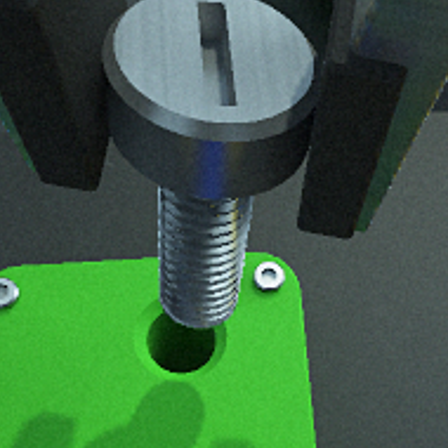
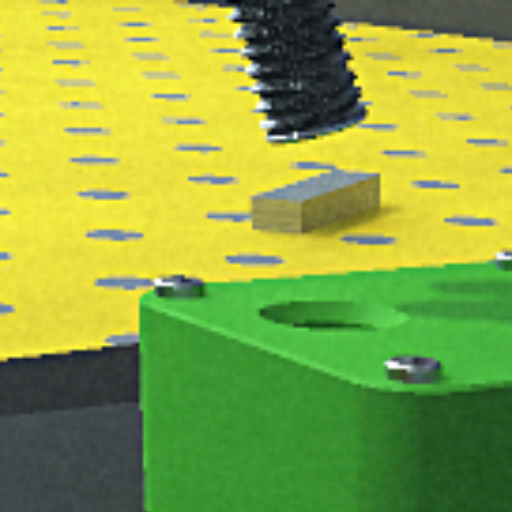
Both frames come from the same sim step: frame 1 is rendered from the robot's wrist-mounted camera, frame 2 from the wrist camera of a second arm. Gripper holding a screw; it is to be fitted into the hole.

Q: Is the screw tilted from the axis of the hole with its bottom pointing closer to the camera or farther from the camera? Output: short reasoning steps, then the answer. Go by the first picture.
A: Bottom at (198, 298)
30 mm back along its center line: (209, 140)
If it were straight, that would be at (178, 196)
The difference has a component of 54.4 px farther from the camera
At about 8.07 px/mm, that's 54.4 / 8.07 = 6.7 mm
Its back end leans asin(6.7 / 30) = 13° that way, so its bottom points closer to the camera
Final answer: closer
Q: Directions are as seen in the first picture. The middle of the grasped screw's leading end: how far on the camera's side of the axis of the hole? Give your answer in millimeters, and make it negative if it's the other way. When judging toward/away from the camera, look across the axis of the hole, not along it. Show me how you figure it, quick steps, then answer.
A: The first picture: bottom at (198, 298), hole at (180, 336)
The second picture: bottom at (317, 130), hole at (333, 315)
Let g be the gap along the axis, d the offset away from the first picture's camera, and s the offset to the right in the first picture
s ≈ 4.3 mm
In the first picture it looks 4.8 mm out along the axis: 0.34 g + 0.94 d - 0.04 s = 4.8
In the second picture it looks 19.6 mm out along the axis: 0.98 g - 0.13 d + 0.14 s = 19.6
Solving: g = 19.2 mm, d = -1.6 mm
Final answer: 1.6
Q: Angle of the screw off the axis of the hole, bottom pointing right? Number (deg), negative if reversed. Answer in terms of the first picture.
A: -10
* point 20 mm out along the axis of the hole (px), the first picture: (167, 292)
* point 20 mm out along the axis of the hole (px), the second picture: (333, 127)
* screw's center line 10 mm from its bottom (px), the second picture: (290, 36)
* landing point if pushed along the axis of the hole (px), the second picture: (318, 306)
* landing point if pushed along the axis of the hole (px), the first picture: (206, 340)
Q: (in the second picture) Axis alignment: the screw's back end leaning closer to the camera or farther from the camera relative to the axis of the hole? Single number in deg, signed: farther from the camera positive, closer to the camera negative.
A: -1
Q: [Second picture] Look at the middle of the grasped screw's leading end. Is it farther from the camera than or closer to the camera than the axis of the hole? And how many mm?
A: farther, 4.4 mm
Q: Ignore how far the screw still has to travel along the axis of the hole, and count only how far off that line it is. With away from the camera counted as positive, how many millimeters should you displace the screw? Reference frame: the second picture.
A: -4.4 mm
